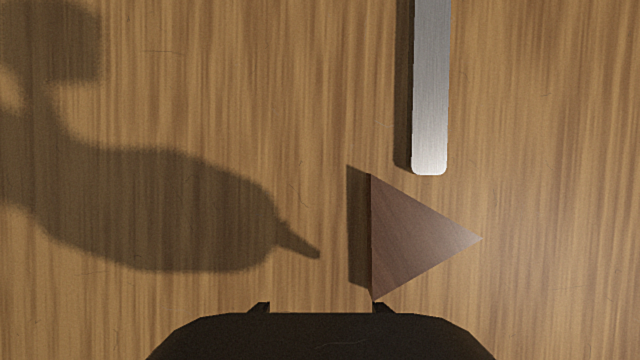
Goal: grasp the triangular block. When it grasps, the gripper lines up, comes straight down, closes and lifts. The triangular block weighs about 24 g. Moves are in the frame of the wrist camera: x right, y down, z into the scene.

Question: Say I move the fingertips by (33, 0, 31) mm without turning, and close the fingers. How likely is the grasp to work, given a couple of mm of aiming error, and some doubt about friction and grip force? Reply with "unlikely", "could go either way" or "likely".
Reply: could go either way

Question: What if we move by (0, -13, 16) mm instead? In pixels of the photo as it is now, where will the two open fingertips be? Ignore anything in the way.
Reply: (274, 269) and (366, 269)

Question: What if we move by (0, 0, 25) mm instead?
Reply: (277, 288) and (364, 288)

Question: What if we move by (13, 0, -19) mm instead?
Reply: (293, 323) and (409, 323)
